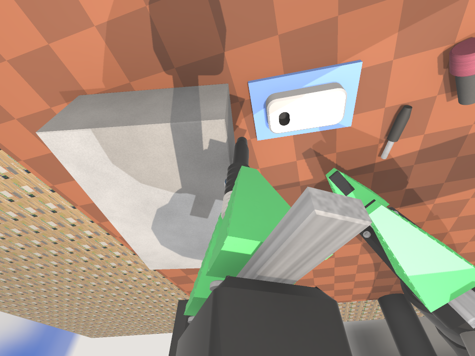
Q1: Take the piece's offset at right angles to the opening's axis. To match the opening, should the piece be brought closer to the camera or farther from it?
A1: Closer

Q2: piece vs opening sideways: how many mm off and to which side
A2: 28 mm, left

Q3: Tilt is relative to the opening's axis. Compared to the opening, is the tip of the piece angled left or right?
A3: Right.

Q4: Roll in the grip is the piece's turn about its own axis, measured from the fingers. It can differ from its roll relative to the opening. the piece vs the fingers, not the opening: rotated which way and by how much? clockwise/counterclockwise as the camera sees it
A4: counterclockwise, 26°
